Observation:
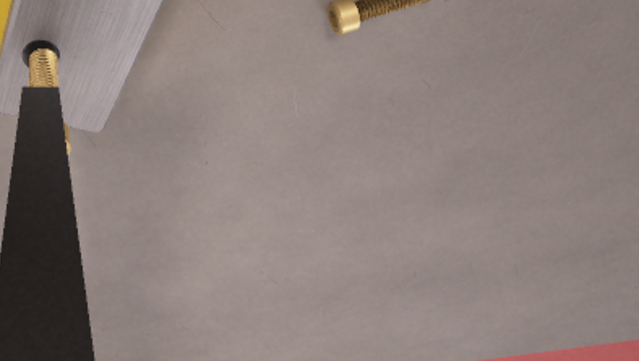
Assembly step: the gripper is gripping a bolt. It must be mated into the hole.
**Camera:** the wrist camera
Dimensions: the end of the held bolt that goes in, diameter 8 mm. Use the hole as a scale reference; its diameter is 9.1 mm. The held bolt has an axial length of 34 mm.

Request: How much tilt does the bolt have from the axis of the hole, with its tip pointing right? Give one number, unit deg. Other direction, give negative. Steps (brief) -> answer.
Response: Tip at (43, 59)
10 mm back along its center line: (43, 82)
If it were straight, that would be at (42, 80)
The difference has a component of 0.8 px right
At about 3.77 px/mm, that's 0.8 / 3.77 = 0.2 mm
Its back end leans asin(0.2 / 10) = 1° that way, so its tip points left
Answer: -1
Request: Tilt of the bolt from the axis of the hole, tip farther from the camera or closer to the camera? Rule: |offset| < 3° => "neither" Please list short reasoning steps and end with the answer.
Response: If it were straight, the bolt would be seen about 34° from end-on
It's seen about 39° from end-on
Its back end leans 39 - 34 = 5° farther from the camera, so its tip points closer to the camera
Answer: Closer
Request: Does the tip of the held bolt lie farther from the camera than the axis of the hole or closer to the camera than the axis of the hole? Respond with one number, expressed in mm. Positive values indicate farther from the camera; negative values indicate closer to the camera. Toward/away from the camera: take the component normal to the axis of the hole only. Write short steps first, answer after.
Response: Tip at (43, 59), hole at (40, 55)
Gap along the axis ≈ 0.4 mm
Pushed straight in, it lands at (43, 58)
Its miss has a component of 2.2 px farther from the camera
Scale that way ≈ 2.99 px/mm
Offset = 2.2 / 2.99 = 0.7 mm
Answer: 0.7
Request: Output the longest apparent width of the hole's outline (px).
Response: 32
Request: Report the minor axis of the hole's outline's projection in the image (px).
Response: 27
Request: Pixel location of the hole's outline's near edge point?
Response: (41, 41)
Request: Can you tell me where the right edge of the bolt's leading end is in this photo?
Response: (56, 59)
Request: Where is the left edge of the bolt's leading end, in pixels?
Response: (29, 58)
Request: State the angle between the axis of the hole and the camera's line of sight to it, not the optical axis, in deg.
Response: 34
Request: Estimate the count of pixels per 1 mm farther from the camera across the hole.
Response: 3.0
